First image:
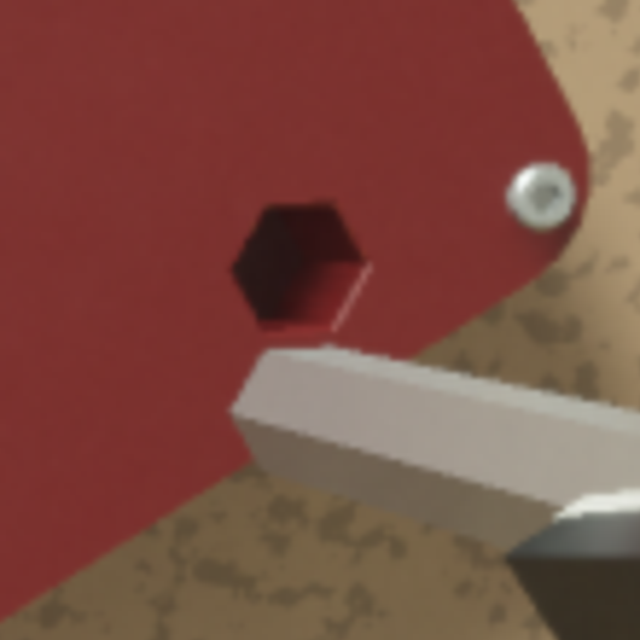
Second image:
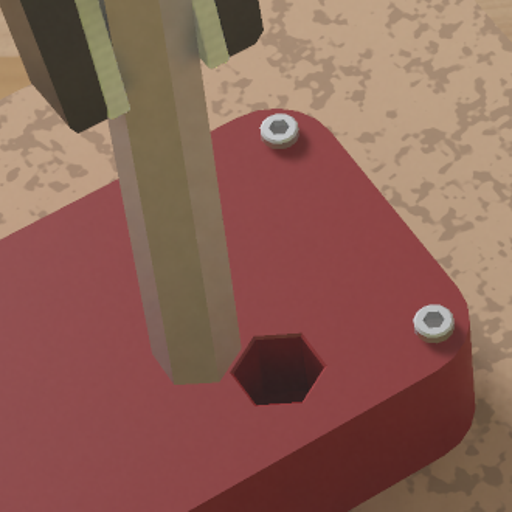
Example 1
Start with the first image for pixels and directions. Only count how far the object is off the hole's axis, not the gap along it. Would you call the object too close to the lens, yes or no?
Yes
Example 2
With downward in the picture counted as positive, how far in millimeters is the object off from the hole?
+10.2 mm
